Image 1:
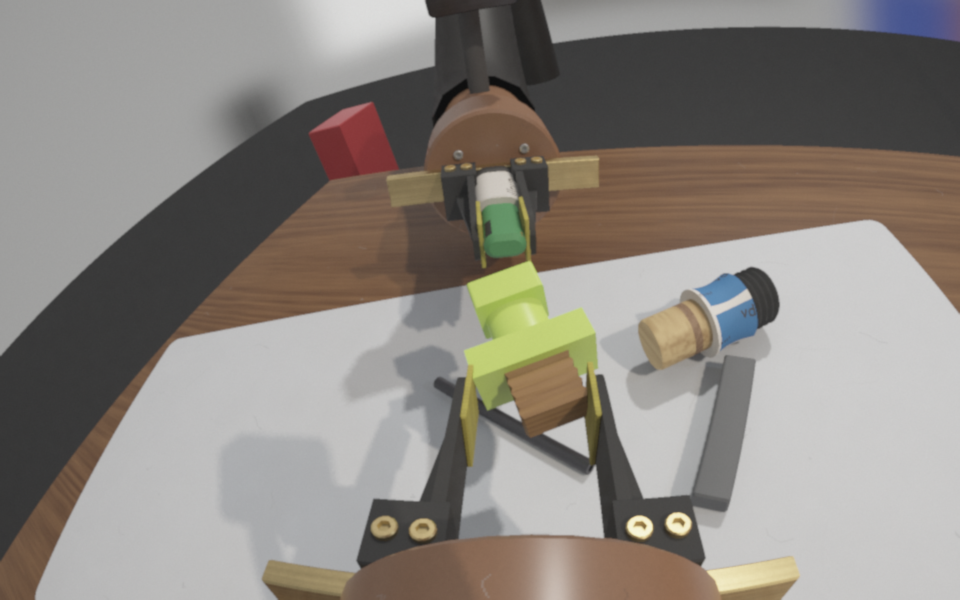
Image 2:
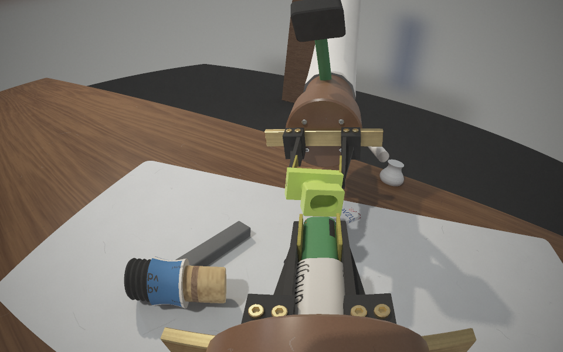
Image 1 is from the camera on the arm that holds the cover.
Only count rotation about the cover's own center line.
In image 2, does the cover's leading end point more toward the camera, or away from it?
toward

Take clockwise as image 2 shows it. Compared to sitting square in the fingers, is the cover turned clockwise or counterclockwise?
clockwise

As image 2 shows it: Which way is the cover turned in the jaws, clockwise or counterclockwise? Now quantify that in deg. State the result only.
8° clockwise

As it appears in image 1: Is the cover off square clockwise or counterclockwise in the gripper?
counterclockwise

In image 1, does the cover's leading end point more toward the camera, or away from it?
away
